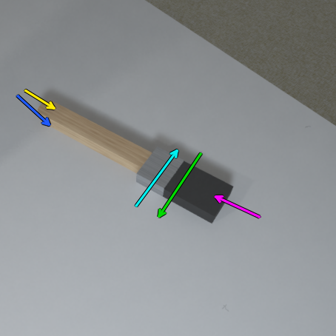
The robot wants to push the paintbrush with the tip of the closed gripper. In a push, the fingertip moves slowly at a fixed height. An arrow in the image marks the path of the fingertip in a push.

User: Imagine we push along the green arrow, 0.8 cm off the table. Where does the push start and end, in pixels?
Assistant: From (200, 153) to (159, 216)

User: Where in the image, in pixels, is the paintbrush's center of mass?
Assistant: (138, 159)

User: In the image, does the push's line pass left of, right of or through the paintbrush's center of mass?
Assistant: Right of it

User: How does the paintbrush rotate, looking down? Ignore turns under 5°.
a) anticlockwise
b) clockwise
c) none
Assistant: b
